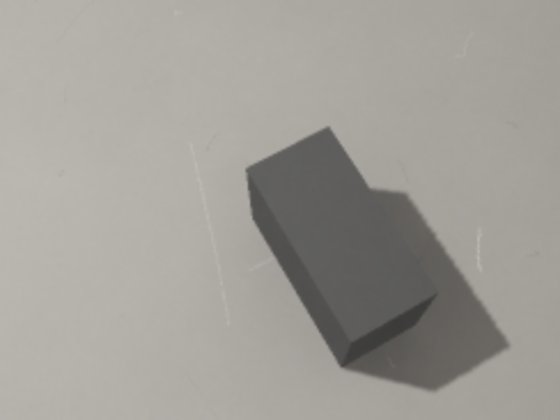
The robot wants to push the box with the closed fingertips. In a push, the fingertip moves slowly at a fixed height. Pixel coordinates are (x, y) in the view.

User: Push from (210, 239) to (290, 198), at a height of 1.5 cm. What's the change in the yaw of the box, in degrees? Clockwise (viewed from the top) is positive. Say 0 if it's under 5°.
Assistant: 33
